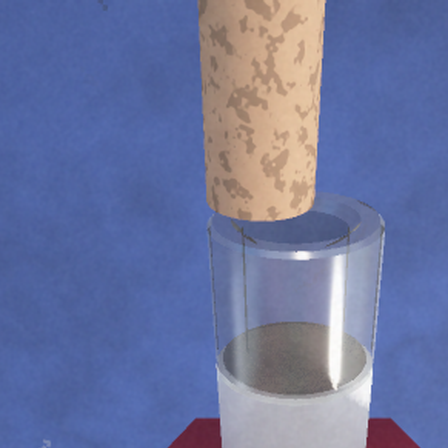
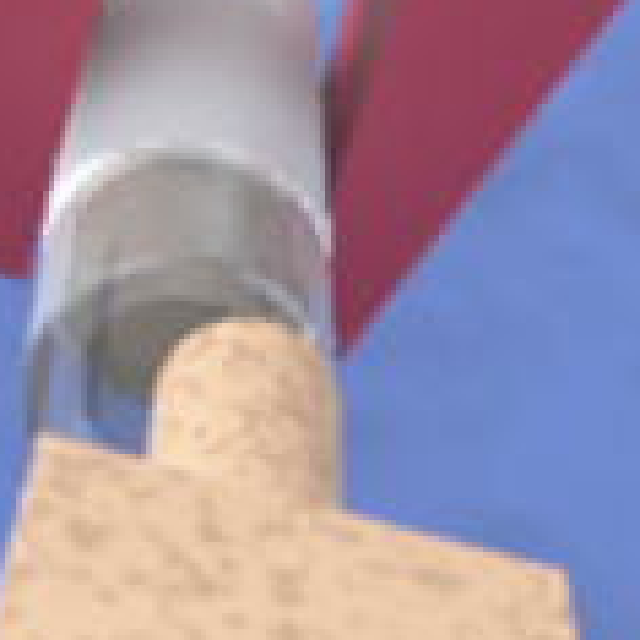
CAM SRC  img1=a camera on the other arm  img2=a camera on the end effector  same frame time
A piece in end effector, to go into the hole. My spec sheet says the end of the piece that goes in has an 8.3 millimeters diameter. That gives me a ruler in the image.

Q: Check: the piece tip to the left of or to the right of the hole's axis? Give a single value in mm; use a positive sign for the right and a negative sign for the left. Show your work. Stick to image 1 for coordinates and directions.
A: Leading end at [260, 199], hole at [295, 218]
Gap along the axis ≈ 2.2 mm
Pushed straight in, it lands at [261, 227]
Its miss has a component of 34.8 px to the left
Scale that way ≈ 12.46 px/mm
Offset = 34.8 / 12.46 = 2.8 mm
=> -2.8
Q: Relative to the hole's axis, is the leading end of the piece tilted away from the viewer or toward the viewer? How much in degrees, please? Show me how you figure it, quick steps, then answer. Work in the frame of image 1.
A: If it were straight, the piece would be seen about 71° from end-on
It's seen about 69° from end-on
Its tail end leans 71 - 69 = 2° toward the viewer, so its leading end points away from the viewer
=> 2 degrees away
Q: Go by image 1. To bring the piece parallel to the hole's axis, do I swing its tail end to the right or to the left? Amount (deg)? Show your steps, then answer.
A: Leading end at [260, 199]
10 mm back along its center line: [261, 53]
If it were straight, that would be at [257, 52]
The difference has a component of 4.0 px to the right
At about 14.6 px/mm, that's 4.0 / 14.6 = 0.3 mm
Its tail end leans asin(0.3 / 10) = 2° that way, so its leading end points to the left
=> 2 degrees left
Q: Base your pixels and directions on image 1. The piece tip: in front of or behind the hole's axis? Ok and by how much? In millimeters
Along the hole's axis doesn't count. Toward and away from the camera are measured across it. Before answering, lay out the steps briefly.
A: Image 1: leading end at [260, 199], hole at [295, 218]
Image 2: leading end at [246, 406], hole at [177, 405]
Let g be the gap along the axis, d the offset away from image 1's camera, and s the offset to the right in image 1
s ≈ -2.8 mm
In image 1 it looks 1.4 mm out along the axis: 0.94 g + 0.34 d + 0.01 s = 1.4
In image 2 it looks -0.1 mm out along the axis: 0.46 g + 0.87 d - 0.17 s = -0.1
Solving: g = 2.2 mm, d = -1.8 mm
=> 1.8 mm in front
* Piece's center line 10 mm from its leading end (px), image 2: [241, 509]
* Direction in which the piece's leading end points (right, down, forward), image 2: [0.06, -0.57, 0.82]
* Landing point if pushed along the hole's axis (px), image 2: [246, 384]
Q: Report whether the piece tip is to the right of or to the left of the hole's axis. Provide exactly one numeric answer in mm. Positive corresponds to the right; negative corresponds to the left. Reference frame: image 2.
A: 3.1
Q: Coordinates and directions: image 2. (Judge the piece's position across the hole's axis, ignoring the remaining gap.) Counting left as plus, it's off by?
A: -3.1 mm
